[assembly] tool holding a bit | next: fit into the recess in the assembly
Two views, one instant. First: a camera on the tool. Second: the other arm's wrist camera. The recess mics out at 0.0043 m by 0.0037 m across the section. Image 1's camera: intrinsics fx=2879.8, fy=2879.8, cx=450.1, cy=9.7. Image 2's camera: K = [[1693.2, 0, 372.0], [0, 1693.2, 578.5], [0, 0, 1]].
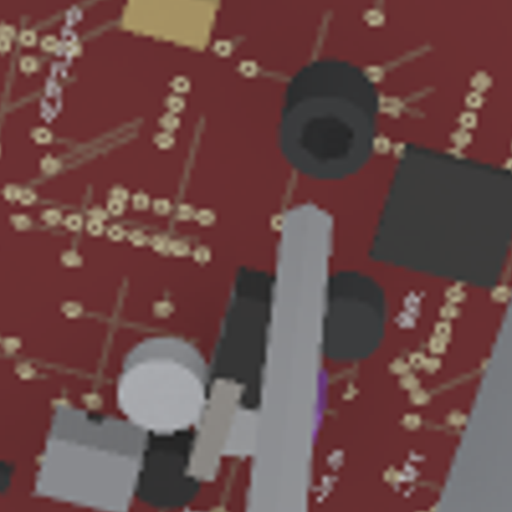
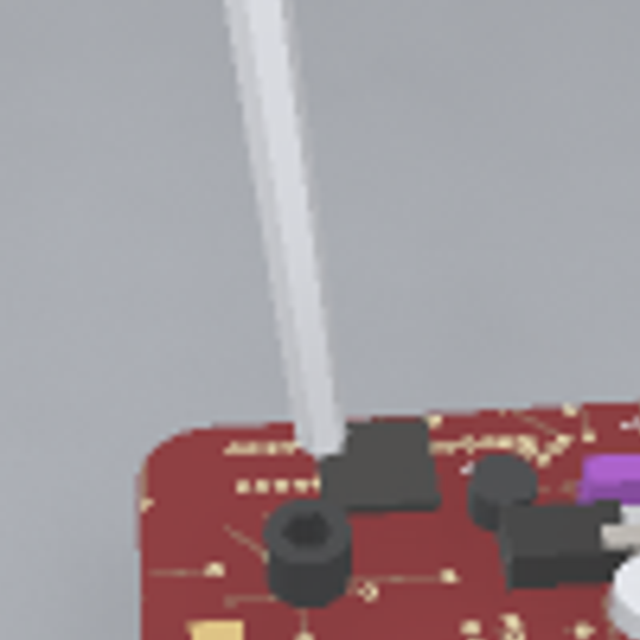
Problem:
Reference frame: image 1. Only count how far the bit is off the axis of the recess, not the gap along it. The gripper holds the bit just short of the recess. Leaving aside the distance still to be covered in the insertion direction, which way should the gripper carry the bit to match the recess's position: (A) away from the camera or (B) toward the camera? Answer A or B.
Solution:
B
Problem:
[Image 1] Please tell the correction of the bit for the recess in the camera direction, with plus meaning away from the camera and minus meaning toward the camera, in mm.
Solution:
-1.1 mm
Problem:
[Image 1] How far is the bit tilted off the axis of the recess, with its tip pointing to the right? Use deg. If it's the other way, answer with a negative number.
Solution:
-0.7
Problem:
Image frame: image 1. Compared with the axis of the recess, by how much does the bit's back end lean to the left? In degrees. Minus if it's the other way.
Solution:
-0.7
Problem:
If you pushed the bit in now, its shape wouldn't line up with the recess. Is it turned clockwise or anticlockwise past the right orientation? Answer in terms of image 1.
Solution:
It's turned anticlockwise past it.
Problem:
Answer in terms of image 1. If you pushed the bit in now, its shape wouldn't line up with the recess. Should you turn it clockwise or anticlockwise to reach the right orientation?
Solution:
Turn it clockwise.
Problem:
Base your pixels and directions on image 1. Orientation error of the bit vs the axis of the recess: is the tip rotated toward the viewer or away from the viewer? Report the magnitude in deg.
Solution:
5.8 deg away
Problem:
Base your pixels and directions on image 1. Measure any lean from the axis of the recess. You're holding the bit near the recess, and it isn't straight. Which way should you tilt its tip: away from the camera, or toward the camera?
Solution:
toward
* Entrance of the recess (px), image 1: (326,138)
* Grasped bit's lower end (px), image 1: (307,226)
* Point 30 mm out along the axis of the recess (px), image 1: (298,363)
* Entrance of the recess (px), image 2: (307,530)
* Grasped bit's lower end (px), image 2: (322,440)
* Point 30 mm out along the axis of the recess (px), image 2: (305,245)
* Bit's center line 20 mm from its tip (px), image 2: (293,240)
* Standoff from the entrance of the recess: 11.0 mm
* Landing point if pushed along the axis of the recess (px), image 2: (322,533)
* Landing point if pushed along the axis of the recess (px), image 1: (317,149)
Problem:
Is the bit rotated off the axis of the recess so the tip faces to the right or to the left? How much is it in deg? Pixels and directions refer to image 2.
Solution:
5.8 deg right
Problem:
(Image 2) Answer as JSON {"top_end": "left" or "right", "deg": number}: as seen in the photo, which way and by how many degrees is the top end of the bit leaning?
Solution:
{"top_end": "left", "deg": 5.8}
